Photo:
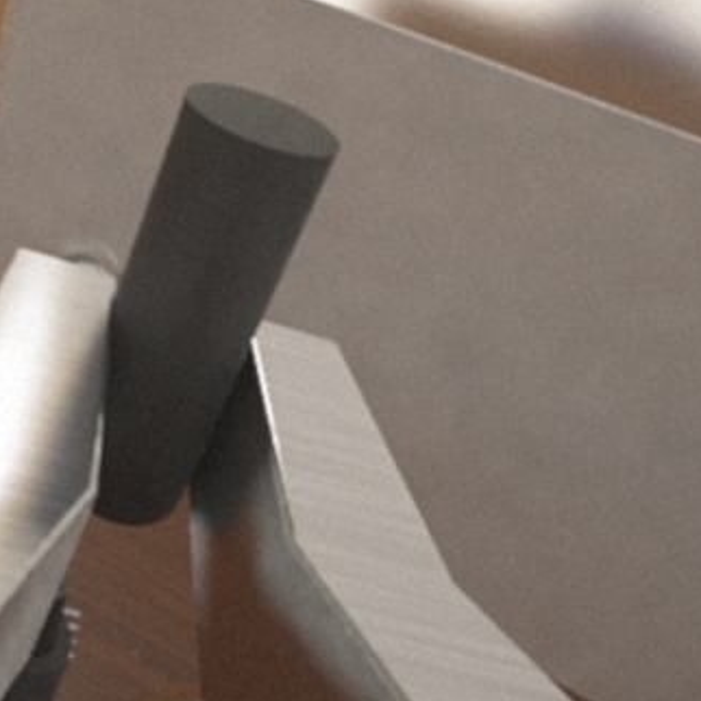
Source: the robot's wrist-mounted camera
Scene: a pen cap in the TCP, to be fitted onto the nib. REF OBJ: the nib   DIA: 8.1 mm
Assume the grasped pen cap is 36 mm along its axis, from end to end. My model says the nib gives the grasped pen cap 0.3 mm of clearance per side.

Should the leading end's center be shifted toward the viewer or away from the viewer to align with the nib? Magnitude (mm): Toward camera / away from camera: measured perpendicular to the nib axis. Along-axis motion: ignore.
0.6 mm away

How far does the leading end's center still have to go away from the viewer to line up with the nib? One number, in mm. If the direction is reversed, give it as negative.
0.6

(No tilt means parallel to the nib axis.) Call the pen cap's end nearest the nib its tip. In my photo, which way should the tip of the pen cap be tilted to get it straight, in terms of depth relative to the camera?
Toward the camera

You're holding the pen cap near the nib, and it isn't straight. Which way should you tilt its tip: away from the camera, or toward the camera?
toward

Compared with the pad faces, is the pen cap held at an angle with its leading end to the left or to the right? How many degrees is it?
1.8° right

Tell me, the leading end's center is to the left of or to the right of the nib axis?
right

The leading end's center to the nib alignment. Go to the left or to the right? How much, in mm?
1.8 mm left

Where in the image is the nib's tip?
(56, 586)

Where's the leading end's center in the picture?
(121, 472)

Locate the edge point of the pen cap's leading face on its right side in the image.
(181, 498)

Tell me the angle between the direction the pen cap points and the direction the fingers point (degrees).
87.8

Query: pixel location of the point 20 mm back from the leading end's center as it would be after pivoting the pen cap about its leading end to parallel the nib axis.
(192, 288)

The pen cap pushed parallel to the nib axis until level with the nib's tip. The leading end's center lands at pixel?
(72, 599)
